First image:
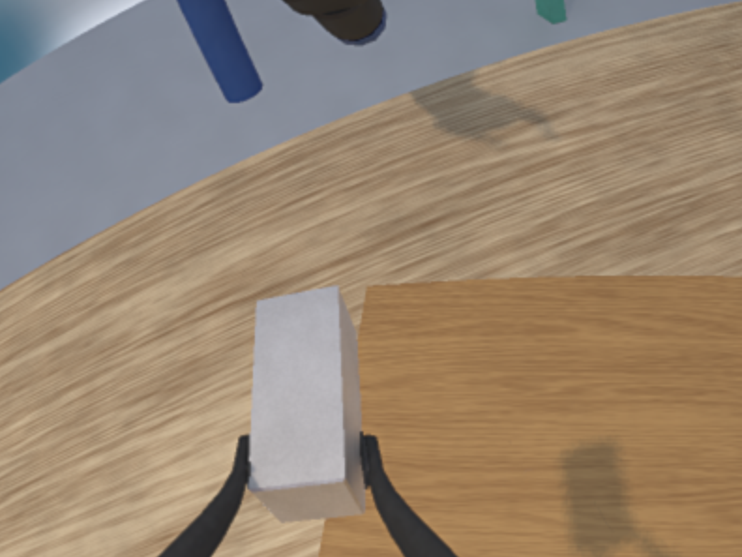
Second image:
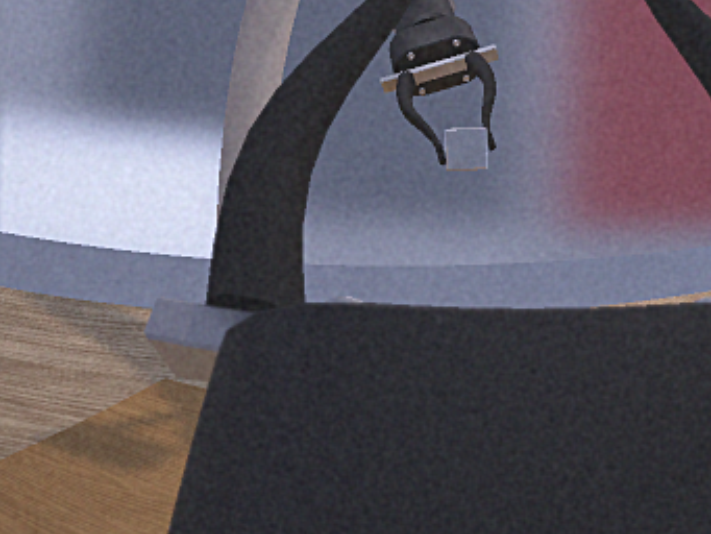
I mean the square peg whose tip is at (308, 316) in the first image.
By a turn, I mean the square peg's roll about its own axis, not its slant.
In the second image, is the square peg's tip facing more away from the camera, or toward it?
toward
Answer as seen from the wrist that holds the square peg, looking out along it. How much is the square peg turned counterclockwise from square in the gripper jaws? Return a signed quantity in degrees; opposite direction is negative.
16
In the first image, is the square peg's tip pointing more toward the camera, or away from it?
away
